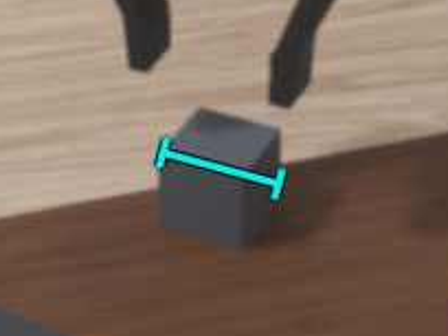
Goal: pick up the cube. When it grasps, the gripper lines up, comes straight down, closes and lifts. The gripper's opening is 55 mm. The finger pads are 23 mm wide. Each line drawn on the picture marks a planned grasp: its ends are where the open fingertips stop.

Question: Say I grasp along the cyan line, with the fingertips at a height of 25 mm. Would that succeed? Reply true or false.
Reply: true
